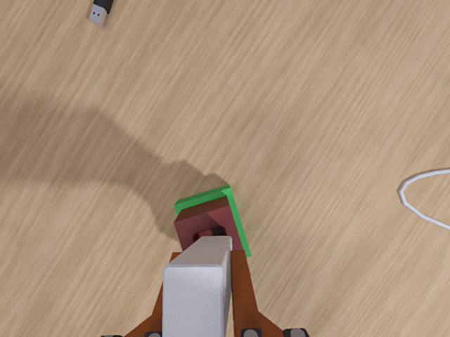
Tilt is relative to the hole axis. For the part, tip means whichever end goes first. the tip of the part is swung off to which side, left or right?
right
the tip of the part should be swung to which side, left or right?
left
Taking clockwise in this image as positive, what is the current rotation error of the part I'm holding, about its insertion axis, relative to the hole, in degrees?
+15°
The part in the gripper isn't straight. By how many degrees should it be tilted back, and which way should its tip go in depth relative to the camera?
13°, tip toward the camera
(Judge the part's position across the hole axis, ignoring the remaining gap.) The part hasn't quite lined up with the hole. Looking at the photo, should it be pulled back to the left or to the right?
It should be pulled back to the left.
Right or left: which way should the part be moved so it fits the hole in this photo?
left
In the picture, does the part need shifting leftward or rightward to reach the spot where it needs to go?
It needs shifting leftward.
